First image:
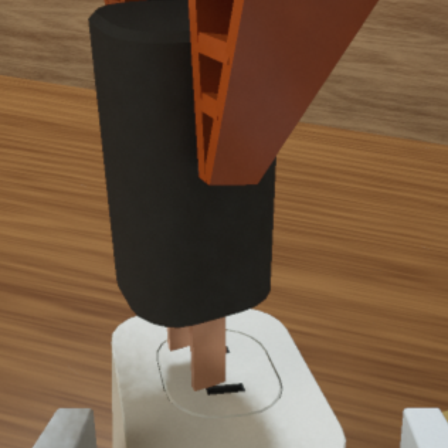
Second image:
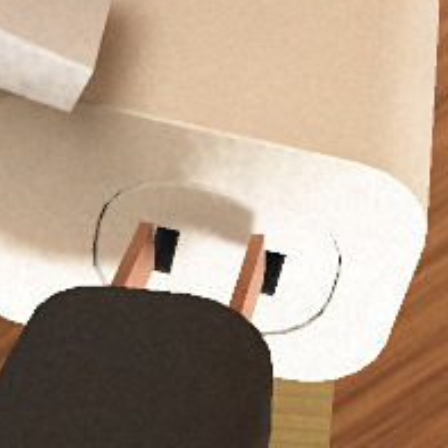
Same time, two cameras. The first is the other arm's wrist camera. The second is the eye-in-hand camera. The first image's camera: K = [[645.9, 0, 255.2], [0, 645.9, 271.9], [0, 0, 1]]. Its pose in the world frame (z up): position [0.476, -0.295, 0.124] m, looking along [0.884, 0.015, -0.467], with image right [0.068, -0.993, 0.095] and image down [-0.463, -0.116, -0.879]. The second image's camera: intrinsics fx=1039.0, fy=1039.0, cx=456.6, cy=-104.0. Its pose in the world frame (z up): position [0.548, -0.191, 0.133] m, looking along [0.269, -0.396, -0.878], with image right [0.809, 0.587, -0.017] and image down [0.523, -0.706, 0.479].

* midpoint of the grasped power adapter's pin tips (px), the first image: (196, 365)
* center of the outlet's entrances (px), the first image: (218, 369)
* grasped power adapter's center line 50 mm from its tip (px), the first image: (187, 114)
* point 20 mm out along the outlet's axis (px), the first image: (225, 282)
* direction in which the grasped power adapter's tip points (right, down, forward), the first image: [-0.02, 0.84, 0.53]
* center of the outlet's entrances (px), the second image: (216, 262)
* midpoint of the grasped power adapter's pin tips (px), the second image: (203, 247)
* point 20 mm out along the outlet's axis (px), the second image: (173, 416)
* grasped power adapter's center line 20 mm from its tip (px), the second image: (148, 392)
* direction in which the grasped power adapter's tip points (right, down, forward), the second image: [0.04, -0.39, 0.92]
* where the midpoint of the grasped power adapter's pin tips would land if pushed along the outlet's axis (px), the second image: (209, 229)
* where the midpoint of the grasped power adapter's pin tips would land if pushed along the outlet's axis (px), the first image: (195, 376)
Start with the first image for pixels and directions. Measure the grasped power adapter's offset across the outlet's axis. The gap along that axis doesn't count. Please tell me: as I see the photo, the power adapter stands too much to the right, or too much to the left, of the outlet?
Too much to the left
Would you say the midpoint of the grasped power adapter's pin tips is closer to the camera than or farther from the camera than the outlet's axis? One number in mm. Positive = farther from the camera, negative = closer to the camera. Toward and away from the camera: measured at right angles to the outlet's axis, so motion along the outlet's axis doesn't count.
-3.0
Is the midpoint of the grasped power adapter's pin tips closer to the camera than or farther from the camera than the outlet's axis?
closer
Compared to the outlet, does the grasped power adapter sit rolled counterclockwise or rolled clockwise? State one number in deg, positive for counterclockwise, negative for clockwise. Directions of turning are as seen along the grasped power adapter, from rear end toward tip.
11.3
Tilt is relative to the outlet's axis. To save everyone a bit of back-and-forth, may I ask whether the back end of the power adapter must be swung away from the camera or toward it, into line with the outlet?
Away
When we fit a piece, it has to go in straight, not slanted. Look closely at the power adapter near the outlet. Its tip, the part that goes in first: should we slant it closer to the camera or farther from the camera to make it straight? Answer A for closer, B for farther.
A
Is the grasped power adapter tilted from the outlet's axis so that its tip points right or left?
right
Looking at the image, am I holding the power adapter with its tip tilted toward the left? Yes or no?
No
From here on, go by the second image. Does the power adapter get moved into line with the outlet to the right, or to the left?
right
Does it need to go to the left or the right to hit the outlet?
right
